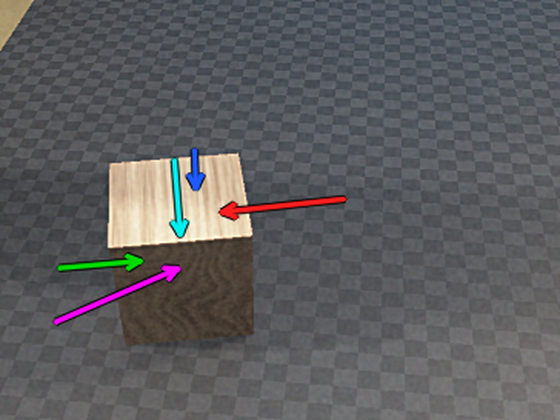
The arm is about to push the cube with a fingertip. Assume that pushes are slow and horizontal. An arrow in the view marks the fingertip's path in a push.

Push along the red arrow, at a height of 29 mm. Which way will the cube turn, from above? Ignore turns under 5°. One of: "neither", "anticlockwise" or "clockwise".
anticlockwise
